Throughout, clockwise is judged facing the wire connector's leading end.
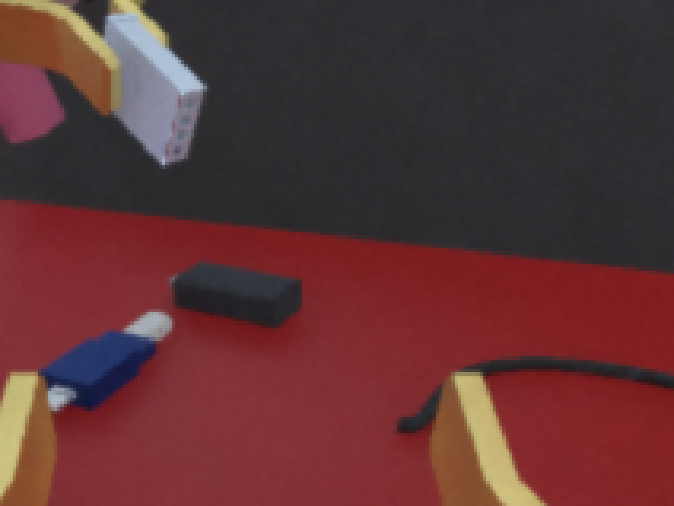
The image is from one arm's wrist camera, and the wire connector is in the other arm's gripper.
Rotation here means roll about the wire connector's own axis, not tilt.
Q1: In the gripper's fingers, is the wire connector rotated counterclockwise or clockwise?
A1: clockwise

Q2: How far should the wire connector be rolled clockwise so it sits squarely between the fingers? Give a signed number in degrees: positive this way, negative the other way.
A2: -11
